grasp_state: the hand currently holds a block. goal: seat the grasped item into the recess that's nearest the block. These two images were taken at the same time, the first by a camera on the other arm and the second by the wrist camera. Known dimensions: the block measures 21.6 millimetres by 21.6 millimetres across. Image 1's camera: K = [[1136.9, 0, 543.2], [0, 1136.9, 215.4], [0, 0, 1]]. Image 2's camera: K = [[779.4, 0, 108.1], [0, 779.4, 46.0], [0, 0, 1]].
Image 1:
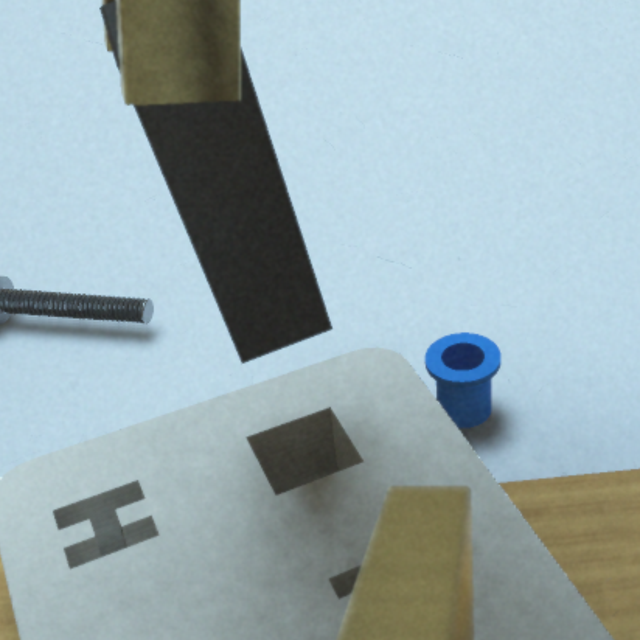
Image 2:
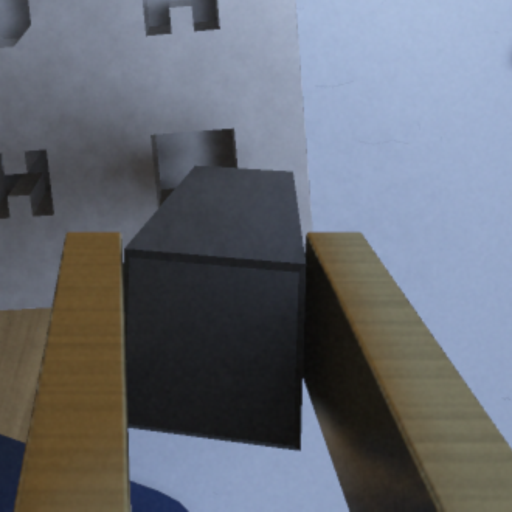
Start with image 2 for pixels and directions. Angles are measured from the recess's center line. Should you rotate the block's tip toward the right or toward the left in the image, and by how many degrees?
Toward the left, 5°

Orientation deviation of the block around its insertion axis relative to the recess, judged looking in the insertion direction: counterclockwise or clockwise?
clockwise

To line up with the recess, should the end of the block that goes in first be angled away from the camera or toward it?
toward

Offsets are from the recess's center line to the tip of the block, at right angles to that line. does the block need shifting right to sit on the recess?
no
